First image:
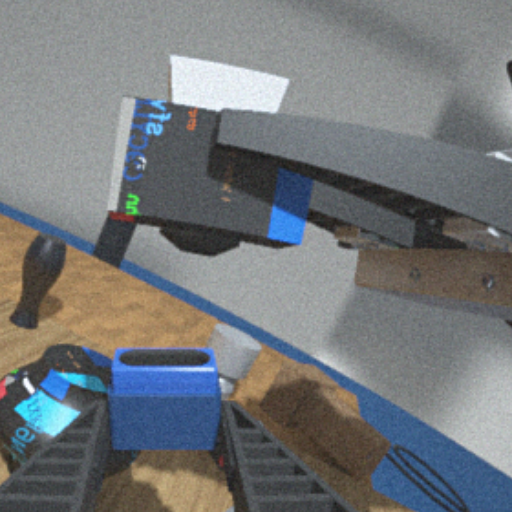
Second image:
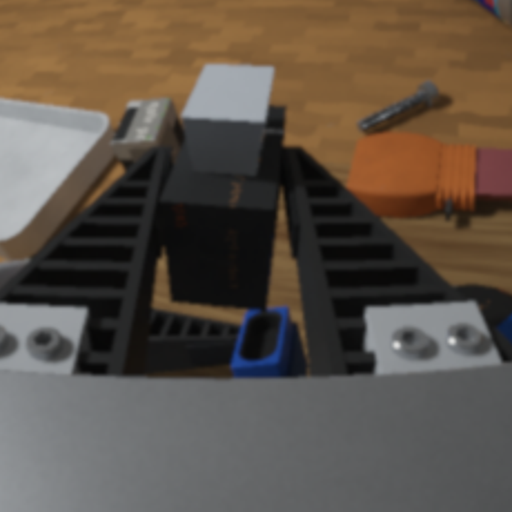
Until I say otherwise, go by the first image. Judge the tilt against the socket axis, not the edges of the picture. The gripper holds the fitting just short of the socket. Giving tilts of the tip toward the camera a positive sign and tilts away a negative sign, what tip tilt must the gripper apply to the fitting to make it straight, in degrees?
-17°
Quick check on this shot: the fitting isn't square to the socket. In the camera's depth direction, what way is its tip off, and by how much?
Toward the camera, 17°
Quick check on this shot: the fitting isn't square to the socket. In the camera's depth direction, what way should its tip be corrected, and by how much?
Away from the camera, 17°
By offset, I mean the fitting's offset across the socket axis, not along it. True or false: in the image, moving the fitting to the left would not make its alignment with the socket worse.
True
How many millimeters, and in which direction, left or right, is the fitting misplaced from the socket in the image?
7.9 mm, right
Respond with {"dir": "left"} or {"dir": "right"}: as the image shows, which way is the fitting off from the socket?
{"dir": "right"}
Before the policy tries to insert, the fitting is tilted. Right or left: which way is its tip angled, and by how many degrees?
Left, 9 degrees
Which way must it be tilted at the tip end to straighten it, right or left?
right
